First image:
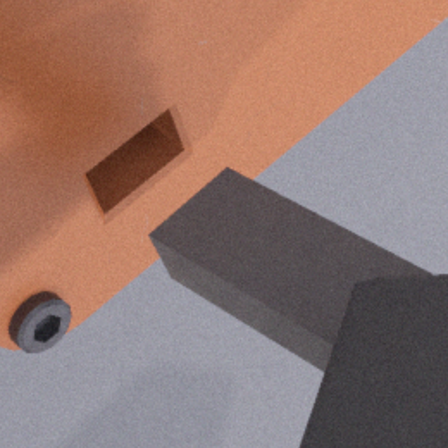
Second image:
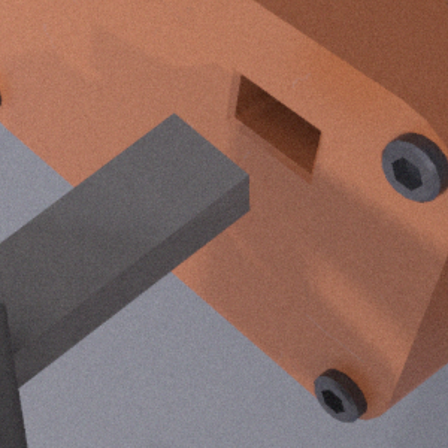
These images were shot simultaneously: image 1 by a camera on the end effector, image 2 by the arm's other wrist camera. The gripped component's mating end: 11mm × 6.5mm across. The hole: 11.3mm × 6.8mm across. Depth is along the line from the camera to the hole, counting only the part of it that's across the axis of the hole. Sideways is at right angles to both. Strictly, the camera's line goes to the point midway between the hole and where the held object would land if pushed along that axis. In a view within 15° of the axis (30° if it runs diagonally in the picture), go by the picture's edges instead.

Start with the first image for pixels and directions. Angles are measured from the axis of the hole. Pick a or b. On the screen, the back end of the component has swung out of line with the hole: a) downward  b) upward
b

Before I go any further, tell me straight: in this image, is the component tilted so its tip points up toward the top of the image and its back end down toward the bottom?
No

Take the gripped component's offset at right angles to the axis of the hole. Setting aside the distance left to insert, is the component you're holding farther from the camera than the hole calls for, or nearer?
Farther

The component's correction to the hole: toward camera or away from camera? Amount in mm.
Toward camera, 1.4 mm.

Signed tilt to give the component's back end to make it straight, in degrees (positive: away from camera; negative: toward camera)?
+9°

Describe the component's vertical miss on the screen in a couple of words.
Too far down

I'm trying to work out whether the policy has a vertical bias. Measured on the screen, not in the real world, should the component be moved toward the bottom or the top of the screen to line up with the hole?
Top
